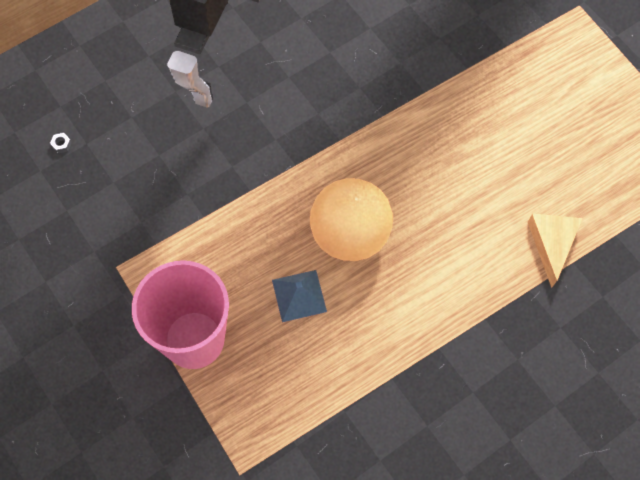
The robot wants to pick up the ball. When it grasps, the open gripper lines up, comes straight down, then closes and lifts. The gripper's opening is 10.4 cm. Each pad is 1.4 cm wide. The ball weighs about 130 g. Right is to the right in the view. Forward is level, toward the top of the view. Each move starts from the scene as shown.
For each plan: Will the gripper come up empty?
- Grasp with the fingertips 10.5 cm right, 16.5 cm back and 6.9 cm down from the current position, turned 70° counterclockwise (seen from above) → Yes
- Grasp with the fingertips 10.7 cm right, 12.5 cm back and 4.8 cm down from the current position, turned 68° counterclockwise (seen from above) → Yes
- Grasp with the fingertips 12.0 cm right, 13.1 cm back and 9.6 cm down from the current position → No
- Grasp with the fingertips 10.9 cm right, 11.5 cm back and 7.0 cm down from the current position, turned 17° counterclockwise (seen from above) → No
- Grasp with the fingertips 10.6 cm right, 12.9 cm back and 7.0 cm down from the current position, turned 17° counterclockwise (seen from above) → No
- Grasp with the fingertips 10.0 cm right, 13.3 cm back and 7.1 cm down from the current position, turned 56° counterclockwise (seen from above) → No
